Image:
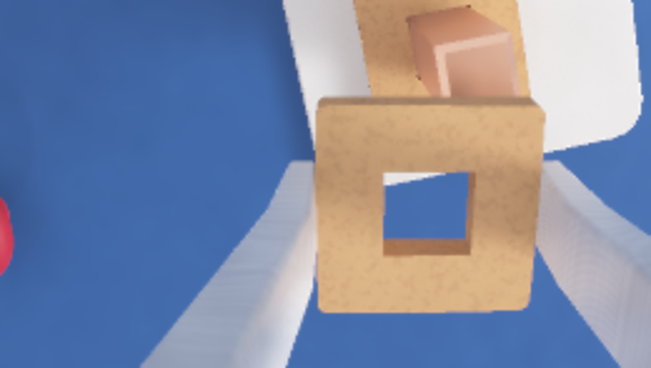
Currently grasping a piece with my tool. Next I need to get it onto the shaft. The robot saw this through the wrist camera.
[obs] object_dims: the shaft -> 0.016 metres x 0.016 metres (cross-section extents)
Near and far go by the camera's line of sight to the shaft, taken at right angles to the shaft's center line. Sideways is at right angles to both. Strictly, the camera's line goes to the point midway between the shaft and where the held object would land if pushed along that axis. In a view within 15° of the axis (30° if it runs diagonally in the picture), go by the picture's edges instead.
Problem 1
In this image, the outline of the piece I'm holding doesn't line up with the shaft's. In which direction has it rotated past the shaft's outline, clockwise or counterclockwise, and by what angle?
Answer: Clockwise, 11°.
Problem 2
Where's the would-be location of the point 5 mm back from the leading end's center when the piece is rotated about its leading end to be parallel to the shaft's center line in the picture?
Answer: [428, 209]
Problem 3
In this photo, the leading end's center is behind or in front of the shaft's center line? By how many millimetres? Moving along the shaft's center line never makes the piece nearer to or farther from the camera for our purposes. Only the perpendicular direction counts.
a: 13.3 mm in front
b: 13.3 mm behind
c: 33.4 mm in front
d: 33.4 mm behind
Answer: b
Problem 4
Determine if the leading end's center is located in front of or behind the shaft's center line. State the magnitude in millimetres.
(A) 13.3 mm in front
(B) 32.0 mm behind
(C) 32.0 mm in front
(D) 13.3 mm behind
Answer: D
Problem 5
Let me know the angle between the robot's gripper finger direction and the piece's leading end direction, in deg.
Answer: 0
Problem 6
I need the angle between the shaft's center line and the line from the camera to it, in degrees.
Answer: 17
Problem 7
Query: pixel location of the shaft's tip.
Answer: [480, 78]
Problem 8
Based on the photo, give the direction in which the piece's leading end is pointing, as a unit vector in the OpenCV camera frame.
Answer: [0.00, -0.26, 0.97]
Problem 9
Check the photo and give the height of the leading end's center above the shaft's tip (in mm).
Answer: 7.7
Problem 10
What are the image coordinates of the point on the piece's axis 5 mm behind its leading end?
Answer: [427, 209]
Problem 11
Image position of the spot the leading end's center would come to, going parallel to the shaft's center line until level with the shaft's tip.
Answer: [420, 186]
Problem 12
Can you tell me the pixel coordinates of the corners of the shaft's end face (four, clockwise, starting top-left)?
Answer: [443, 53], [506, 41], [515, 103], [454, 115]
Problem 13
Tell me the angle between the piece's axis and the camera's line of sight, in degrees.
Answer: 22
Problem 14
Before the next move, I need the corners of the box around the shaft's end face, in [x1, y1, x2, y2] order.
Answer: [443, 41, 515, 115]
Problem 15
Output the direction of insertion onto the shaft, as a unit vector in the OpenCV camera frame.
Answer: [-0.03, -0.25, 0.97]
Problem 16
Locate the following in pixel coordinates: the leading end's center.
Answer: [424, 200]
